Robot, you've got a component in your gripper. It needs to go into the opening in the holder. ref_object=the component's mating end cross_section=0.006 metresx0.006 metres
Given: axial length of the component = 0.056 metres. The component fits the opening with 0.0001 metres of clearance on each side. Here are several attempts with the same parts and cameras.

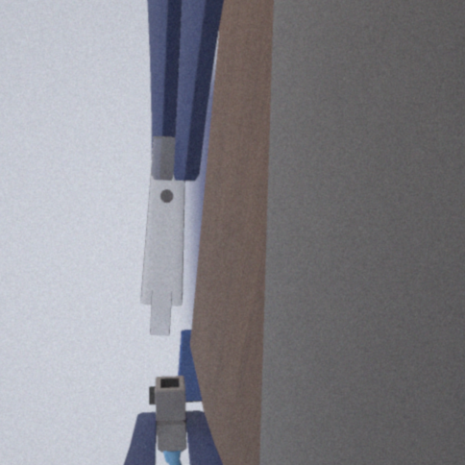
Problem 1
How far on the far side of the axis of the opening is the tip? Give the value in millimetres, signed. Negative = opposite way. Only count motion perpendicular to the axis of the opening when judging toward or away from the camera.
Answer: -4
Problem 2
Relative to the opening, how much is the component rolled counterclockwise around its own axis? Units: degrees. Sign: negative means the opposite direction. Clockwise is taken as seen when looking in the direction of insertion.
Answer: -1
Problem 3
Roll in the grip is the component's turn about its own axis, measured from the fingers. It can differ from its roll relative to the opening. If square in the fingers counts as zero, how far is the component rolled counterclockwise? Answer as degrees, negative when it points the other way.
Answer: -27
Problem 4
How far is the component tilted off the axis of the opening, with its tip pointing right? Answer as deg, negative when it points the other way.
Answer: -5
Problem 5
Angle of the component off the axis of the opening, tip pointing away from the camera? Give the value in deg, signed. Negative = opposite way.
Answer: -2

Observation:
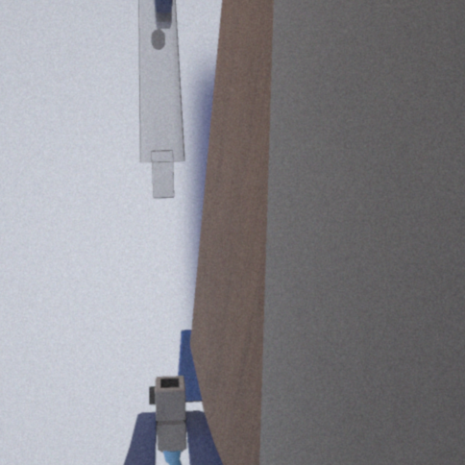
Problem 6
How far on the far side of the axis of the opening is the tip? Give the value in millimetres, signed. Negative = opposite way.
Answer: 0
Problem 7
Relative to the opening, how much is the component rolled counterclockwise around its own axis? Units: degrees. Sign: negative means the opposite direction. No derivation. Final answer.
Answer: 0
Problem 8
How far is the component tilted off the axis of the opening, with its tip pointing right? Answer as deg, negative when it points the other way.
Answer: 0
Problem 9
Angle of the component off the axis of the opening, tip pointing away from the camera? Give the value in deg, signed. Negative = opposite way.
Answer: 0

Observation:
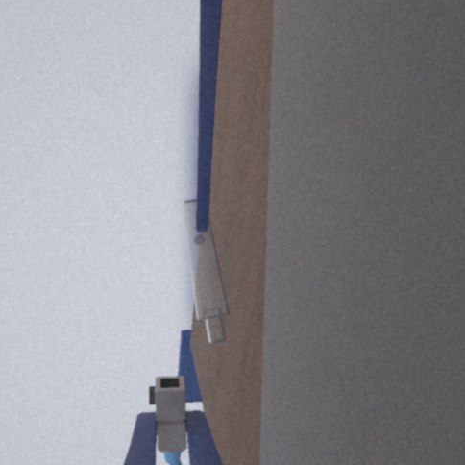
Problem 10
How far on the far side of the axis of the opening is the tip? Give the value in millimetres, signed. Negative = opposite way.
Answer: +29
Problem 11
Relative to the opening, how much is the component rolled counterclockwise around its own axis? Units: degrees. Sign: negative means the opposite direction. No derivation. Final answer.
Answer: +7
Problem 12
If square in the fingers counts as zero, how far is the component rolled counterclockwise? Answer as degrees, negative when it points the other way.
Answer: +17
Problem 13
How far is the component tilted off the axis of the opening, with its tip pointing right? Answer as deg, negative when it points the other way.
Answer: +9
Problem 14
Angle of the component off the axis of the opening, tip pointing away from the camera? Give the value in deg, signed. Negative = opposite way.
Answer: -15

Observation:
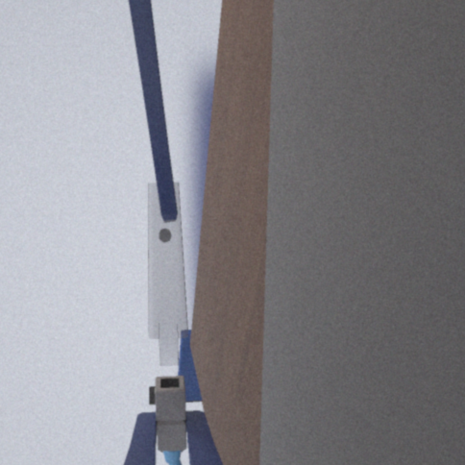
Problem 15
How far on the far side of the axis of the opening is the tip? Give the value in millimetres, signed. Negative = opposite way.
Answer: 0
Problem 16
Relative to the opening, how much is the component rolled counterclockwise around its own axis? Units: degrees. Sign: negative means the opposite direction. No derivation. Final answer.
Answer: 0
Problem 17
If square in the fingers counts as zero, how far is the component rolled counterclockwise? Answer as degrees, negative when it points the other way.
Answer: 0
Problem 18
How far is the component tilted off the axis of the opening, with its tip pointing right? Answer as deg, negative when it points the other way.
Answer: 0
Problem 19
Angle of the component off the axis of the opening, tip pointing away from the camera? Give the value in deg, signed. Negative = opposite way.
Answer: 0

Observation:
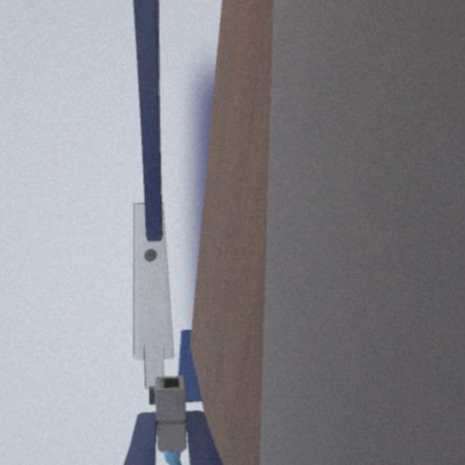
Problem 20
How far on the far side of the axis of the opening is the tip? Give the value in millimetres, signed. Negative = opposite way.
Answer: -6
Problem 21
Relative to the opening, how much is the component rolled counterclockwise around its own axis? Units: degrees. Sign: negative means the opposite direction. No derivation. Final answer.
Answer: -1
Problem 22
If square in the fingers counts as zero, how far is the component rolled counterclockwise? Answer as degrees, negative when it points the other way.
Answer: 0
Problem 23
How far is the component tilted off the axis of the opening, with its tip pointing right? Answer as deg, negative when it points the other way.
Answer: 0
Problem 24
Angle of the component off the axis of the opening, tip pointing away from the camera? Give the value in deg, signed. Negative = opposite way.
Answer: -8

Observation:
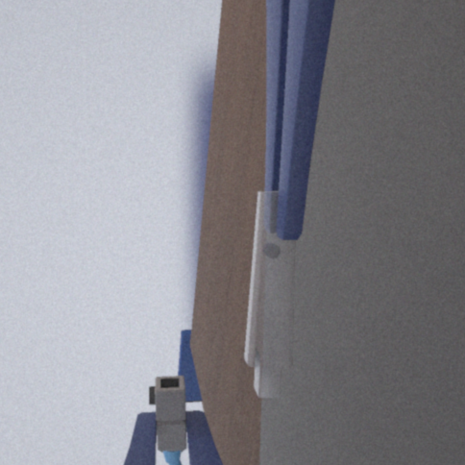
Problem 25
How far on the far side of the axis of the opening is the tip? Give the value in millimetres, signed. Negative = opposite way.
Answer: -12
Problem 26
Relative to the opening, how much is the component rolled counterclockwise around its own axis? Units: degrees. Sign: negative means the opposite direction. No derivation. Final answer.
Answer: 0
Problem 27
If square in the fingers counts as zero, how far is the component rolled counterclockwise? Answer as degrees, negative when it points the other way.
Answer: 0
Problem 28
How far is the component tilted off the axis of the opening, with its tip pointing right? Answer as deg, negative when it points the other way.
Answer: -1
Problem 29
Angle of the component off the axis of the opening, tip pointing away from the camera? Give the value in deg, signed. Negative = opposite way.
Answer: -2

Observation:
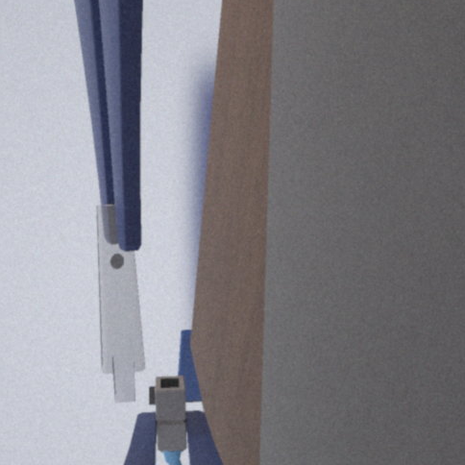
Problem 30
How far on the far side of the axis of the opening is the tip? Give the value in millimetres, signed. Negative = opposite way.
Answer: -11
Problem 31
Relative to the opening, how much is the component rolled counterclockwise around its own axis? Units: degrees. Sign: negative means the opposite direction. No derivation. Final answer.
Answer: +5
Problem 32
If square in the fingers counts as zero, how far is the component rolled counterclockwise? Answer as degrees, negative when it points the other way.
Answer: -19
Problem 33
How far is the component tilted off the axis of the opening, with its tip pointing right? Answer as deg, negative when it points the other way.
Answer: 0
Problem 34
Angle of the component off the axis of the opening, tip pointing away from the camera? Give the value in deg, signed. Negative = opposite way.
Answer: -2

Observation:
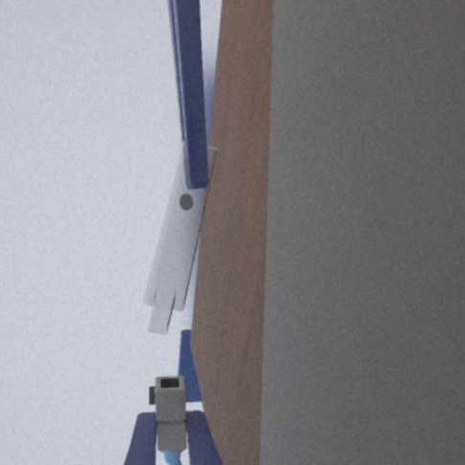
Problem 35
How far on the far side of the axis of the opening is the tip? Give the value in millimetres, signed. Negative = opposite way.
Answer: 0
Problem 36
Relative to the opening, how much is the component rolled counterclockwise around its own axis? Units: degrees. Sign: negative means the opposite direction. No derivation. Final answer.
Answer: 0
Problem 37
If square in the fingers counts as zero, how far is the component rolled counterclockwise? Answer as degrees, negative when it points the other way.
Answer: +2
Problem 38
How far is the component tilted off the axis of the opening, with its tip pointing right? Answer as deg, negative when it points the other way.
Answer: -13
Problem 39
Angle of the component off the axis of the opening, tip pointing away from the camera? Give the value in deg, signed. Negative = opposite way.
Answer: +11
